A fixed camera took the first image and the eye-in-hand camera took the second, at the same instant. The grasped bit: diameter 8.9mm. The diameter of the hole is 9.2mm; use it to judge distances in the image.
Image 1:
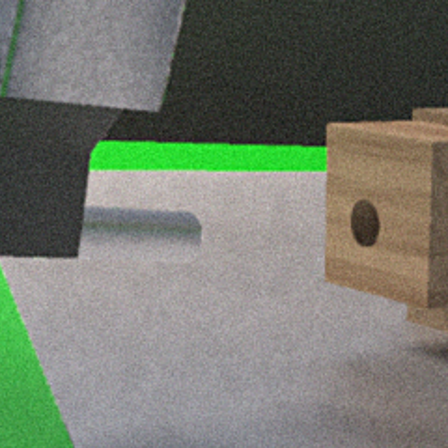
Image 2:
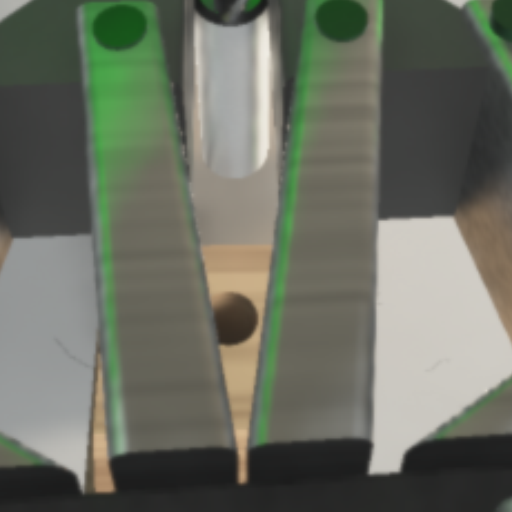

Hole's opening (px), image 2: (229, 318)

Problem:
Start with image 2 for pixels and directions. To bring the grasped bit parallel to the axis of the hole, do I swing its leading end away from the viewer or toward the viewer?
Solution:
Toward
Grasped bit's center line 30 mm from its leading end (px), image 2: (231, 7)
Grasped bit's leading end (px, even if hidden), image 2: (234, 153)

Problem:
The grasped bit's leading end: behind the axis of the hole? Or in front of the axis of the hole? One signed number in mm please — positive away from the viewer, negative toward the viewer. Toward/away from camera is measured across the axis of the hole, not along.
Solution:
-0.3

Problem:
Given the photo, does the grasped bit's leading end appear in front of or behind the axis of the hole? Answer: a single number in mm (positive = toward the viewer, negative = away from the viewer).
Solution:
0.3
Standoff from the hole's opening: 39.4 mm
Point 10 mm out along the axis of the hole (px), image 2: (232, 280)
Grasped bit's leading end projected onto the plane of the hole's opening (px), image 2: (220, 319)

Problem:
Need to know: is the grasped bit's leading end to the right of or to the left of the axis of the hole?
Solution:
Left
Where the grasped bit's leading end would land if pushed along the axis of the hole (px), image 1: (369, 223)
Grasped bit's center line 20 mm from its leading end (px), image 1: (94, 233)
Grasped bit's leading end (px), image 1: (190, 237)
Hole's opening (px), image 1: (364, 223)
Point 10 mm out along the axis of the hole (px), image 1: (322, 226)
